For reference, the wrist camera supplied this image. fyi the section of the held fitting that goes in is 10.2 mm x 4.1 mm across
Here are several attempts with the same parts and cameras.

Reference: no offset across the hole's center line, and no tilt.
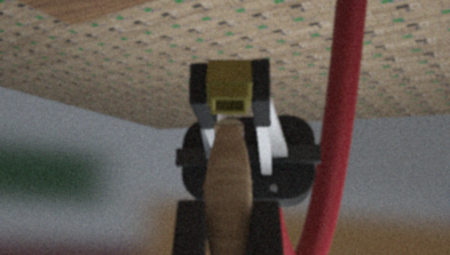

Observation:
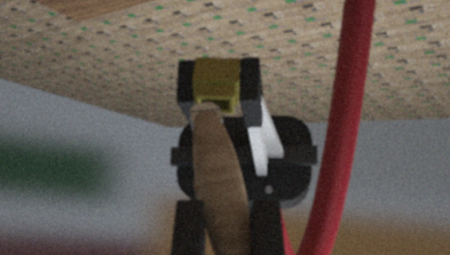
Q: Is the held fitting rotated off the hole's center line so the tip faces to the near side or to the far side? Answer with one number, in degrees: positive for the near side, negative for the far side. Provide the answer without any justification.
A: 9
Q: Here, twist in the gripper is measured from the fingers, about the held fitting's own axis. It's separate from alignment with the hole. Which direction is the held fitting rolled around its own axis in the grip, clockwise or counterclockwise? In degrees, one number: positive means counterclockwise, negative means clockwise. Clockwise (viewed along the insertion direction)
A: -4
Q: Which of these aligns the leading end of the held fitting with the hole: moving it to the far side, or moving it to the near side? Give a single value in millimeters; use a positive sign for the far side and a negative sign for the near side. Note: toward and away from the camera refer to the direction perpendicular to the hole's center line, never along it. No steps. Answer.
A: 5.1
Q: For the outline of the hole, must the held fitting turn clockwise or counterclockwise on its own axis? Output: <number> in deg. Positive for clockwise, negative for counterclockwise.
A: -3
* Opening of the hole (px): (214, 105)
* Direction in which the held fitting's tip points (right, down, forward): [-0.17, -0.86, 0.48]

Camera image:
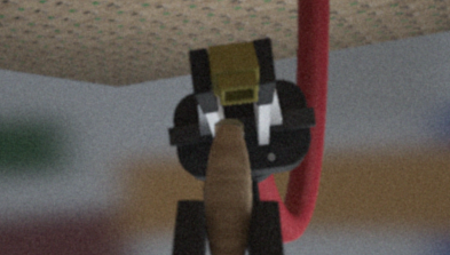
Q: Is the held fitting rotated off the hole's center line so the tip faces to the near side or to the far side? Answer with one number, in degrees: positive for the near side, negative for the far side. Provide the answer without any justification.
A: -8
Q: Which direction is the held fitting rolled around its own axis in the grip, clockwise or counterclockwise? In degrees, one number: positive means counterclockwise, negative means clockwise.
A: 0
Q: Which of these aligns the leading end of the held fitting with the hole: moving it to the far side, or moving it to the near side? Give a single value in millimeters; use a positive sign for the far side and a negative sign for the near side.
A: -2.2
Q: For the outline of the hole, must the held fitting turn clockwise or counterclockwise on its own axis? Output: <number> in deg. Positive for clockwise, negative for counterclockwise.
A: -2
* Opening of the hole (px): (239, 95)
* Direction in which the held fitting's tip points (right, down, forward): [0.02, -0.77, 0.63]
